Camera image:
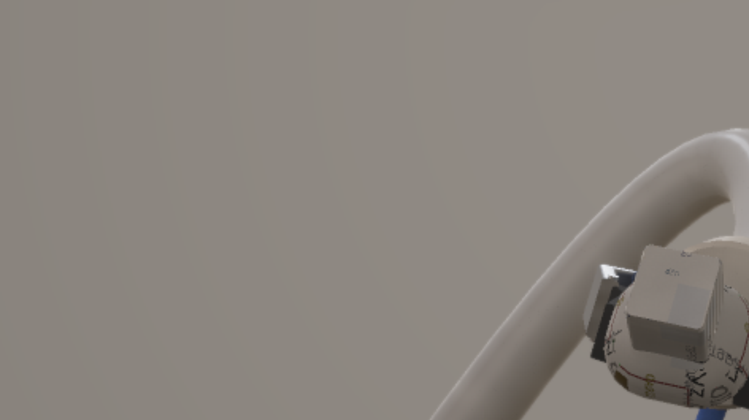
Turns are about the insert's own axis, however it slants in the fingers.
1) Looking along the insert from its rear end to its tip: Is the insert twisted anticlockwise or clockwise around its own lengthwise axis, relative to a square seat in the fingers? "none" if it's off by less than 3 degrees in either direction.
Clockwise
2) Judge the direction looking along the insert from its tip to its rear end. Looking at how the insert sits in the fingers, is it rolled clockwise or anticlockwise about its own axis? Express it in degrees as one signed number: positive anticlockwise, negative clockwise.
5
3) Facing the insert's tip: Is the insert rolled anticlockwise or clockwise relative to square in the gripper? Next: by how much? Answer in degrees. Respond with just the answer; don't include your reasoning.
Anticlockwise, 5 degrees
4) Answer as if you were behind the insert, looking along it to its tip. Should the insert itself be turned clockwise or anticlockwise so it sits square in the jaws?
Anticlockwise
